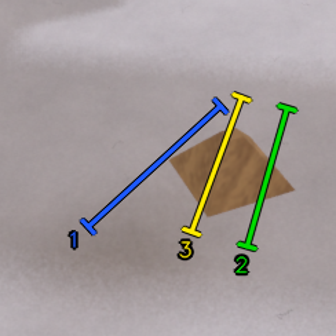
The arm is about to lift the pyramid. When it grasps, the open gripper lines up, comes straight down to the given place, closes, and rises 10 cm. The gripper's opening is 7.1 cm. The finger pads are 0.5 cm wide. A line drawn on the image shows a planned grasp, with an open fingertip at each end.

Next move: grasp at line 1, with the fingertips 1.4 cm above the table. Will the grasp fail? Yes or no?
Yes
